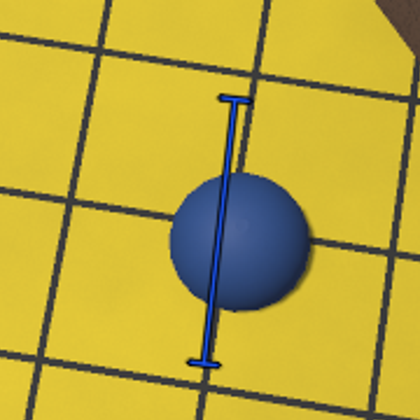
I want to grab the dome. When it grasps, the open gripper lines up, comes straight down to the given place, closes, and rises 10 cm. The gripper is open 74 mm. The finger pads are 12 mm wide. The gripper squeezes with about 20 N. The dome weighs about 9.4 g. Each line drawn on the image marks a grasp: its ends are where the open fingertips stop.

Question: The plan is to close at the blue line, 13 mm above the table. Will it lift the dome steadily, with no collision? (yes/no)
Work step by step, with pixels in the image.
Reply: Open fingertips: (204, 363) and (235, 99)
Way in: clear.
The fingers overlap it by 6 mm from their tips.
They meet a corner or a slope.
That's too steep for friction to hold.
Answer: no
